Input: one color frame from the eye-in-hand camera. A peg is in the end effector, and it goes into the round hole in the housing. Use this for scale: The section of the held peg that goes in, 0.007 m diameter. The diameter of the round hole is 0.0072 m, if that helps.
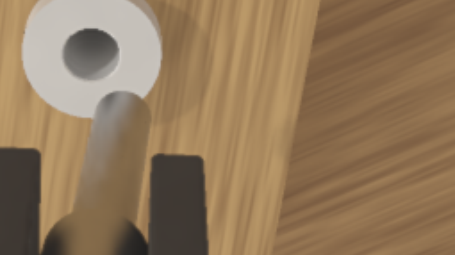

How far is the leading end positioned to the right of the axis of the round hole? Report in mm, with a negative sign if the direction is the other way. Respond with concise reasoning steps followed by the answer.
Leading end at [122, 117], round hole at [91, 55]
Gap along the axis ≈ 9.9 mm
Pushed straight in, it lands at [124, 81]
Its miss has a component of 33.9 px to the right
Scale that way ≈ 7.88 px/mm
Offset = 33.9 / 7.88 = 4.3 mm
Answer: +4.3
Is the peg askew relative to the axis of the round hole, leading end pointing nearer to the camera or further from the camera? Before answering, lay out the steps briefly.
Leading end at [122, 117]
30 mm back along its center line: [100, 235]
If it were straight, that would be at [118, 251]
The difference has a component of 14.1 px nearer to the camera
At about 8.53 px/mm, that's 14.1 / 8.53 = 1.7 mm
Its tail end leans asin(1.7 / 30) = 3° that way, so its leading end points further from the camera
Answer: Further
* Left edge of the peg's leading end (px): [94, 114]
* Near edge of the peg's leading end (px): [124, 90]
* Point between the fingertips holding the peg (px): [94, 227]
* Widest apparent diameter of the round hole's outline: 57 px
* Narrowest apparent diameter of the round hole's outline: 52 px
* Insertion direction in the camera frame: [0.06, -0.27, 0.96]
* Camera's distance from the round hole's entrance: 21.2 cm
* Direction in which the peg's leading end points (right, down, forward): [0.12, -0.21, 0.97]
